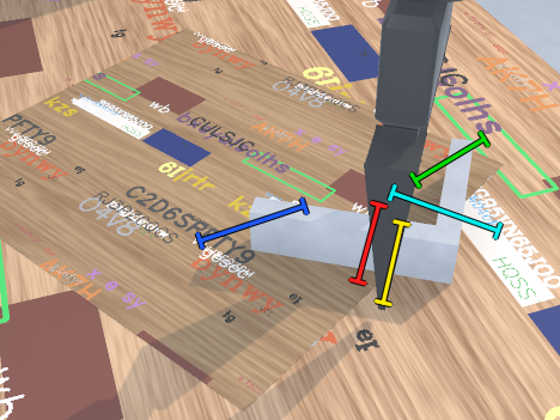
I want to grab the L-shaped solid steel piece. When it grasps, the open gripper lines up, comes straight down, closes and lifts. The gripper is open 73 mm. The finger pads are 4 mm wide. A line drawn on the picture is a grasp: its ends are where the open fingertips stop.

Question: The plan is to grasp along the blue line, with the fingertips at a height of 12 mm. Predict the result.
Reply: A finger catches its edge, and pushes it aside.
